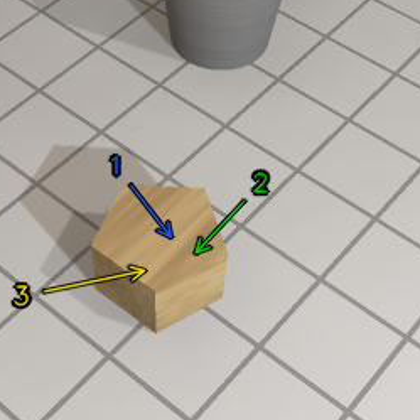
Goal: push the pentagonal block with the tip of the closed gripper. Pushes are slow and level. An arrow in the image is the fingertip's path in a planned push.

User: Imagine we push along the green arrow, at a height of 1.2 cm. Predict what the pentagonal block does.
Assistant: It slides, and turns clockwise by about 20° (seen from above).
